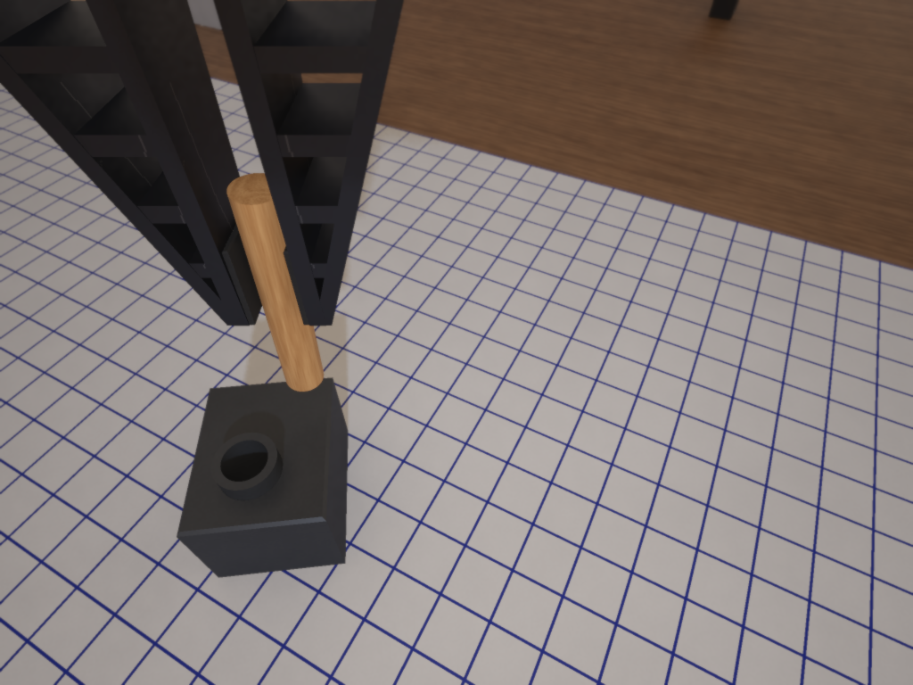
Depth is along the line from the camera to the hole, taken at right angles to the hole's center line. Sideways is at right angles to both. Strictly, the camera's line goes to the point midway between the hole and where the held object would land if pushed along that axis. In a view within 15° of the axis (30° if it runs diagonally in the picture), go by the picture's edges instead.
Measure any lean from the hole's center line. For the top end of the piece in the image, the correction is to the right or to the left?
left
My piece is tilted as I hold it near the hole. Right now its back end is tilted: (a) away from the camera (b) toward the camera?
b
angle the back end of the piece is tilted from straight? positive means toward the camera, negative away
+2°
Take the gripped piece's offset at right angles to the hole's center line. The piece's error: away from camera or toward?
Away from the camera.
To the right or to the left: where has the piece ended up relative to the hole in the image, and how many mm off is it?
To the right, 21.0 mm
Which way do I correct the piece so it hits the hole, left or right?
left
